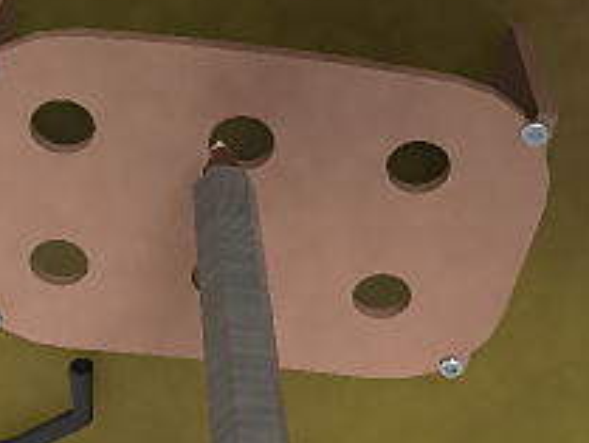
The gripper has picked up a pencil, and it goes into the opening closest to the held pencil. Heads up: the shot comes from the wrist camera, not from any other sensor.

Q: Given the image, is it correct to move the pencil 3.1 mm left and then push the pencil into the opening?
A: No. That move goes the wrong way. Tilt the pencil's back end 5.8° left, pivoting on its leading end. Shift the pencil 3.1 mm right. Then push it straight in.
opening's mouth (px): (241, 143)
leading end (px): (219, 143)
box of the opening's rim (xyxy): [208, 116, 275, 170]
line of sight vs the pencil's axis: 33.5°
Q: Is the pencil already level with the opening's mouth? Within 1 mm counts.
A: yes
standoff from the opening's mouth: 0.2 mm
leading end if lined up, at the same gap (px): (241, 144)
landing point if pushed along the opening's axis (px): (219, 142)
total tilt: 5.8°
